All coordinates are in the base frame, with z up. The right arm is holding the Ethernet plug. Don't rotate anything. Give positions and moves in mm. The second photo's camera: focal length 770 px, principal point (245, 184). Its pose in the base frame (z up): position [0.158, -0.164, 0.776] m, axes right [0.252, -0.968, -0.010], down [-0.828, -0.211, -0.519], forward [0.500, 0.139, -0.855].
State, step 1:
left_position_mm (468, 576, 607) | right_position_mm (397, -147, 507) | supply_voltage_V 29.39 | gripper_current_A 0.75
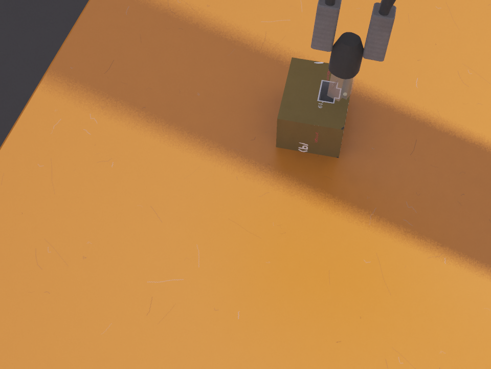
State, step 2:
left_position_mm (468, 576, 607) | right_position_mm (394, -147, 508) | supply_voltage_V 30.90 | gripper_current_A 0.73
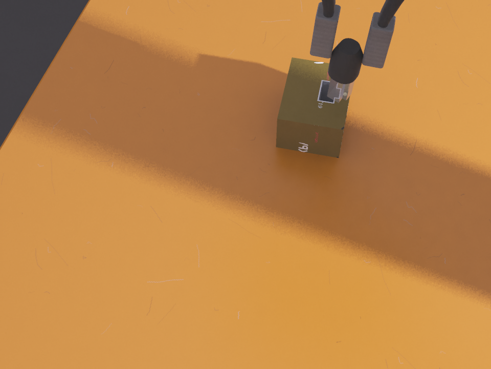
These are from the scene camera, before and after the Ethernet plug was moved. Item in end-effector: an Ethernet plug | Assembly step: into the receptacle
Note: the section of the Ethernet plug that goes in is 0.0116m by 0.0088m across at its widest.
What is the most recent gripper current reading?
0.73 A
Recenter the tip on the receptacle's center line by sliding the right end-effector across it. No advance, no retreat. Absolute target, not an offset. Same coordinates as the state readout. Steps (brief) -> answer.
Now at (394, -147, 508)
Move by (5, 6, 0)
x: 394 + 5 = 399
y: -147 + 6 = -141
z: 508 + 0 = 508
=> (399, -141, 508)
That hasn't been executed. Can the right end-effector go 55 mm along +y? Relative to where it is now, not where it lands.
(0, 55, 0)
